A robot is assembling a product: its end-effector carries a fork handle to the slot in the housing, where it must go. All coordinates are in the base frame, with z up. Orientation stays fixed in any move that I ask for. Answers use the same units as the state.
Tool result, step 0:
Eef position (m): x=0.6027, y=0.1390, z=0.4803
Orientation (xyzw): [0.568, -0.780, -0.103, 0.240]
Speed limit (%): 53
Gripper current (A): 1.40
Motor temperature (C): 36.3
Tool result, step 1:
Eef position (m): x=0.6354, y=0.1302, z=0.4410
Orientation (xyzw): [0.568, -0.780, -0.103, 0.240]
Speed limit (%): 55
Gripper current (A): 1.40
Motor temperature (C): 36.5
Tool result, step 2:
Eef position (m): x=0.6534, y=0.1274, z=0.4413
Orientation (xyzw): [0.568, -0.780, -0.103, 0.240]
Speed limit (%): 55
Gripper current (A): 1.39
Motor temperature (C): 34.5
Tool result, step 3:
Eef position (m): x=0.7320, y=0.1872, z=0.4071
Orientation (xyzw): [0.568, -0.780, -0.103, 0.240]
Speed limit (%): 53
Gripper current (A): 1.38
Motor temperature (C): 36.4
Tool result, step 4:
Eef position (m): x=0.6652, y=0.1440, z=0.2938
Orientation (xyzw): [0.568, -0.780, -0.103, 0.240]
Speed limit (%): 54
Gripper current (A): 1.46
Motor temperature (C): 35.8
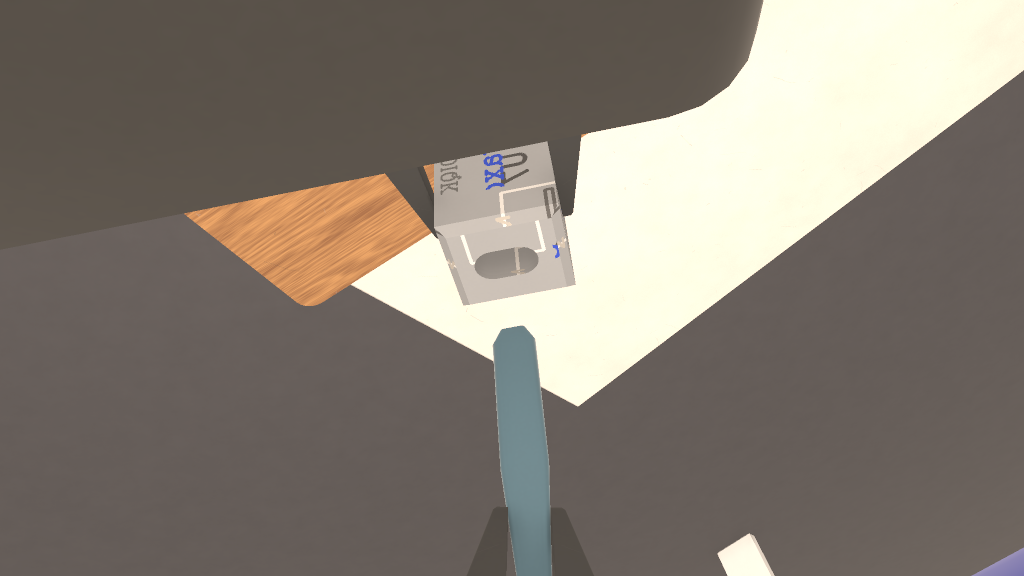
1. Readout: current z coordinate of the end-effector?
0.2938 m
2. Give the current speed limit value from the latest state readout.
54%
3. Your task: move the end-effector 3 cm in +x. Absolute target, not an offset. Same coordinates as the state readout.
x=0.6952, y=0.1440, z=0.2938
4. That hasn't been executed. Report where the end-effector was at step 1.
x=0.6354, y=0.1302, z=0.4410
